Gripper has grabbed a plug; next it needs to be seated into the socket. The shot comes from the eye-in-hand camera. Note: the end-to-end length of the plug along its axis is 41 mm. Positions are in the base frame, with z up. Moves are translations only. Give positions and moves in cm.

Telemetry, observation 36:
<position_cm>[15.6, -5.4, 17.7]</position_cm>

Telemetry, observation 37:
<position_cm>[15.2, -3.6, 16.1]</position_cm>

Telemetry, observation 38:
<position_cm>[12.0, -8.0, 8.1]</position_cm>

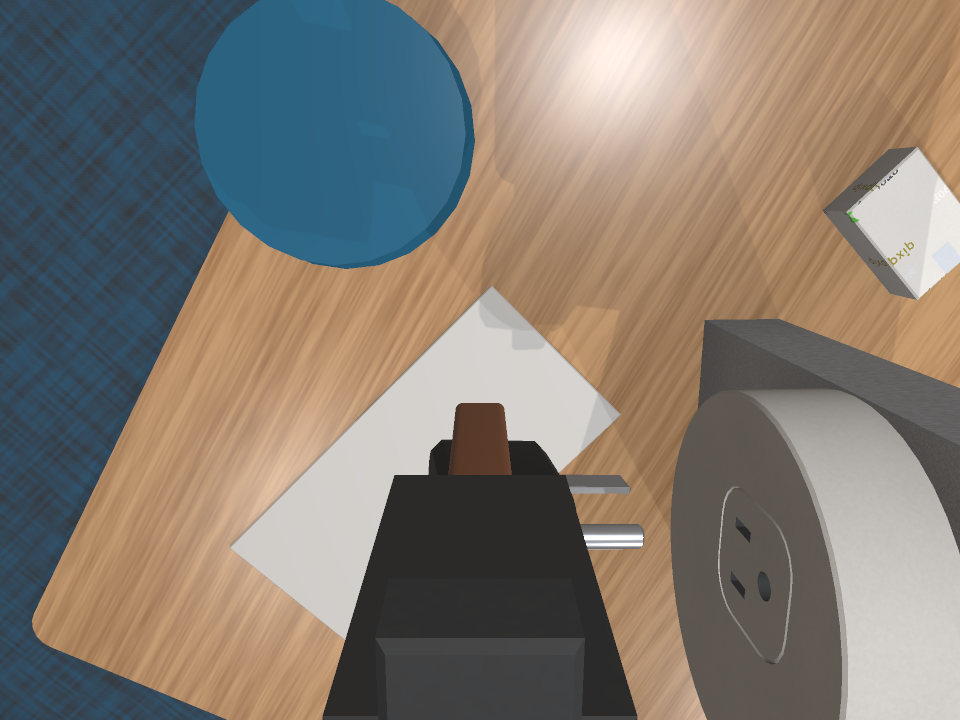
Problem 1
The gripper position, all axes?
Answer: [12.0, -8.0, 8.1]
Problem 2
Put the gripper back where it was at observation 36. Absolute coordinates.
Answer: [15.6, -5.4, 17.7]
